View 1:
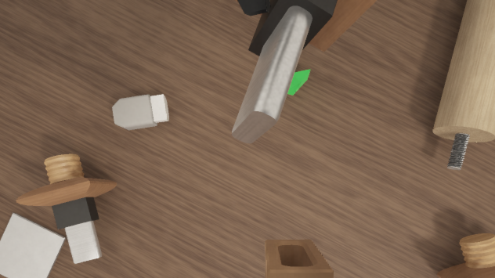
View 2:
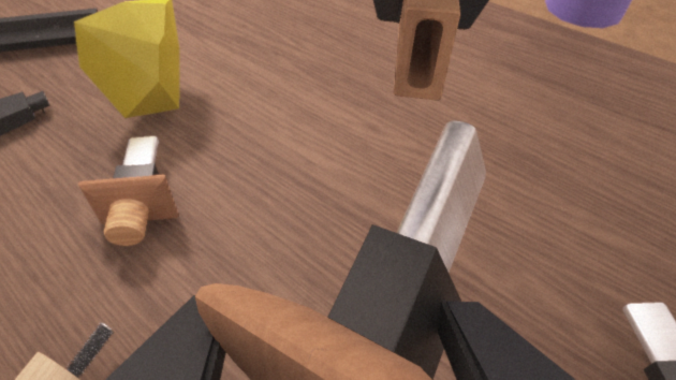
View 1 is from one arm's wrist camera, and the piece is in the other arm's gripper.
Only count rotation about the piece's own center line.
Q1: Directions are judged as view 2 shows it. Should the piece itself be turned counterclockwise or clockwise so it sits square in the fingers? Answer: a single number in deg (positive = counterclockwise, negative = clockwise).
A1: -27
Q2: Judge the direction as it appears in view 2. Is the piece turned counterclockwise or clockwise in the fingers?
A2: counterclockwise
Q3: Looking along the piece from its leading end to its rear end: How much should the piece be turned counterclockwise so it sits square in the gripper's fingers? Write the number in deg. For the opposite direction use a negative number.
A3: 27
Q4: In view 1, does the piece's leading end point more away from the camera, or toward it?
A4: toward
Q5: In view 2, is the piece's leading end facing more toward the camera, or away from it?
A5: away
